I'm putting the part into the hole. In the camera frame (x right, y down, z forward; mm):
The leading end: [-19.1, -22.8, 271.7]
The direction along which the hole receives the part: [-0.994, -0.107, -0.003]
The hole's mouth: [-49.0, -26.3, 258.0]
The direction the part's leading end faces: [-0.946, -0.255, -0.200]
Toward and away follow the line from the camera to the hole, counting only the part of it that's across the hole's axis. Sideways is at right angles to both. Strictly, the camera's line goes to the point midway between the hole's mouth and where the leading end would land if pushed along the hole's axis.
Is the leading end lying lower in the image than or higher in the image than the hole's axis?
Lower

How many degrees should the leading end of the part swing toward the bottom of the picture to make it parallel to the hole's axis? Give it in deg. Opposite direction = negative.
10

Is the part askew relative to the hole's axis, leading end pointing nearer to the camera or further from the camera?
Nearer

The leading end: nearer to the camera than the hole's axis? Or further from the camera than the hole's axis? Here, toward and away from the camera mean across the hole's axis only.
Further
